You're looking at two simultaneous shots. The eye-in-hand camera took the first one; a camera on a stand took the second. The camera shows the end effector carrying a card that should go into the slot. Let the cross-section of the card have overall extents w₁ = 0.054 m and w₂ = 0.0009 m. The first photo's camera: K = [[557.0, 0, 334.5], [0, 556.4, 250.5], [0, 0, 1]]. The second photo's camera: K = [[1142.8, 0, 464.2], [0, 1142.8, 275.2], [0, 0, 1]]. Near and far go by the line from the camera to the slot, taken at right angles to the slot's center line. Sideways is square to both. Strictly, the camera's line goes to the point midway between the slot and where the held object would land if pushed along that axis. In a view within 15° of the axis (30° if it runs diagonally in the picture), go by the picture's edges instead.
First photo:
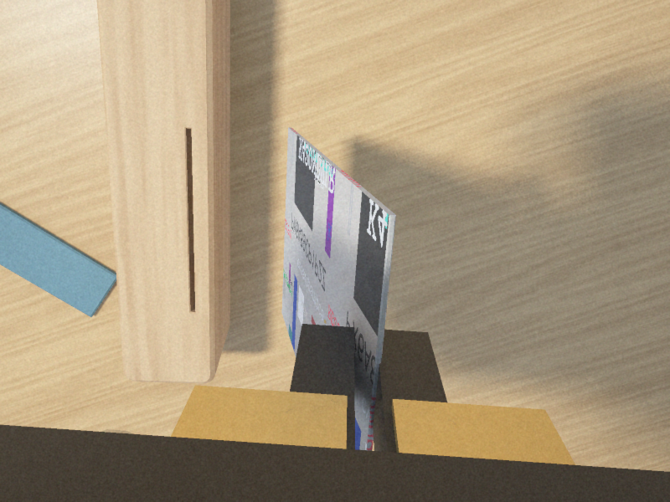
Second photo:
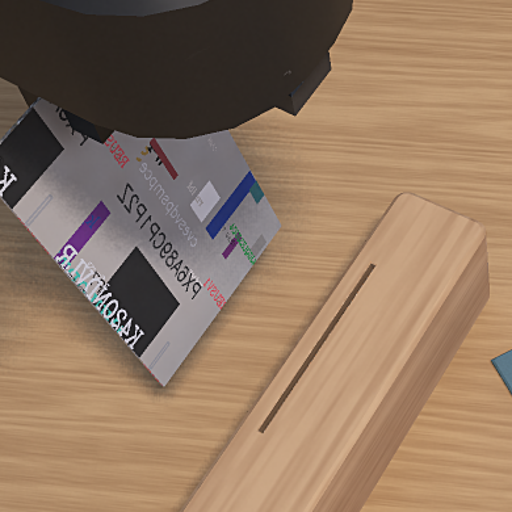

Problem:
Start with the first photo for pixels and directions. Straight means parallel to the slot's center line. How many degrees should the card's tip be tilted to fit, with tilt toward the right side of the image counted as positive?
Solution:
10°
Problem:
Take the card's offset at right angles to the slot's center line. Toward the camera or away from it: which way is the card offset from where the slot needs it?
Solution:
Toward
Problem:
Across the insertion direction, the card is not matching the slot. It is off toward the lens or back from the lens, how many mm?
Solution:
Toward the lens, 12.1 mm.
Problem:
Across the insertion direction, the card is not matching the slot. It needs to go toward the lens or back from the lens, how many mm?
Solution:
Back from the lens, 12.1 mm.
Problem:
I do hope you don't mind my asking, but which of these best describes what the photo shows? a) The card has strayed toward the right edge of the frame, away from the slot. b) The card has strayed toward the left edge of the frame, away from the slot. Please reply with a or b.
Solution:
a
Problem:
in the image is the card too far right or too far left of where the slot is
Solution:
too far right
